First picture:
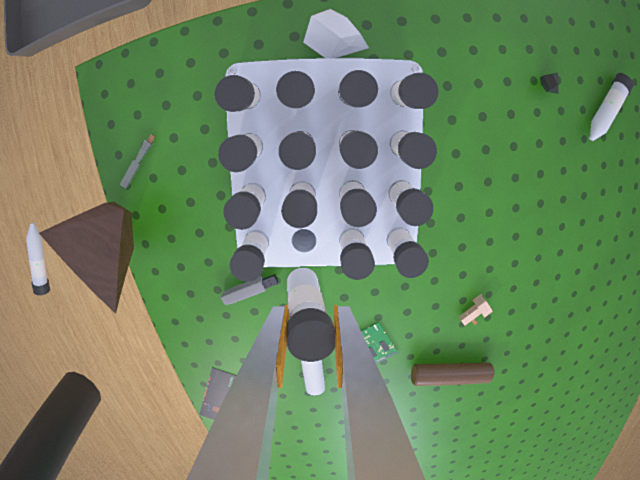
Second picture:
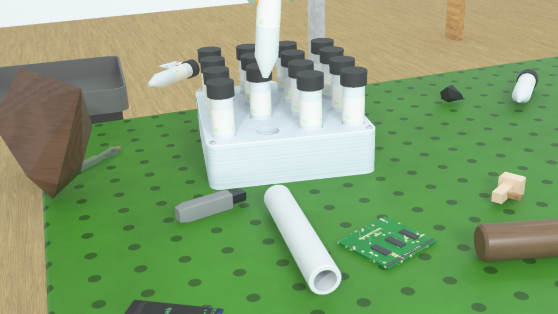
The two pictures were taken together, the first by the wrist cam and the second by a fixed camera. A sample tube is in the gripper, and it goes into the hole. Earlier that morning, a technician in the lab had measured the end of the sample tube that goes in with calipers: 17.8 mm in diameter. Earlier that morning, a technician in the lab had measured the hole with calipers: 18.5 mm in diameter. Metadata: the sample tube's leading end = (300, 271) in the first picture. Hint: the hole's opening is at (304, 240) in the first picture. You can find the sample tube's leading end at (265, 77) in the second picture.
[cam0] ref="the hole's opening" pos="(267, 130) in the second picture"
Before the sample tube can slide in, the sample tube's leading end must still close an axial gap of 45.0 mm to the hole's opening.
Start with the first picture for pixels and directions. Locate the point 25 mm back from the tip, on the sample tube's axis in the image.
(303, 288)
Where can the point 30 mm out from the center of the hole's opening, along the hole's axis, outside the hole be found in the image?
(302, 257)
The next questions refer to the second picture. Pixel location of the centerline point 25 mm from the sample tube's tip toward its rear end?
(267, 44)
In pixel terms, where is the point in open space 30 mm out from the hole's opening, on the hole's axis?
(266, 94)
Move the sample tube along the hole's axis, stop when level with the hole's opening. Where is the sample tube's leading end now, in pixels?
(268, 132)
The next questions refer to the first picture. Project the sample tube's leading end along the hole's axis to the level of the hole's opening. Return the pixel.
(303, 244)
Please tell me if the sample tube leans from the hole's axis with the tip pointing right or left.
Left
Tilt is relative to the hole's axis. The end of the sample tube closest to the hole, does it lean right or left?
It leans left.
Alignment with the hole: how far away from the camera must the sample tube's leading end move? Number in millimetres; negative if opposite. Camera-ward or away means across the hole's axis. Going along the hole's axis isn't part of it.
-3.3
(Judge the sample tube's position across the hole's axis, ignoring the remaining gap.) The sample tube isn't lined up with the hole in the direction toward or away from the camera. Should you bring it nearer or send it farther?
Nearer
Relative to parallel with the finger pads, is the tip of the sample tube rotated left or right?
Left
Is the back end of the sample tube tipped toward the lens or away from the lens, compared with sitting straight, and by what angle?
Toward the lens, 3.7°
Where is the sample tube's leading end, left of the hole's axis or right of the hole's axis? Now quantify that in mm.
0.0 mm
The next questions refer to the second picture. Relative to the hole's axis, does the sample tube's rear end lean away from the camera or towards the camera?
Away
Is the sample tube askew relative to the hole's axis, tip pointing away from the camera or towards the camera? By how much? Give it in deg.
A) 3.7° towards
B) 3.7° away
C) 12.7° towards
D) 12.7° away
A
